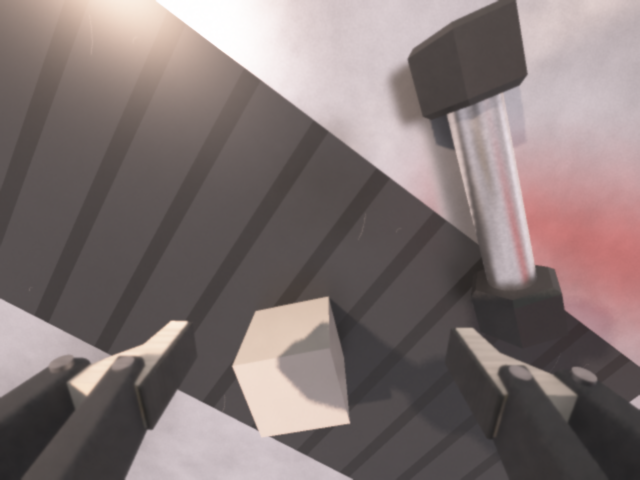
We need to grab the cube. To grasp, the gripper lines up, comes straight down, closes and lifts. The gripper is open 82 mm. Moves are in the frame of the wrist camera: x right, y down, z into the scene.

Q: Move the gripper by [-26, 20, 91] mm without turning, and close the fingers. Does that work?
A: Yes.
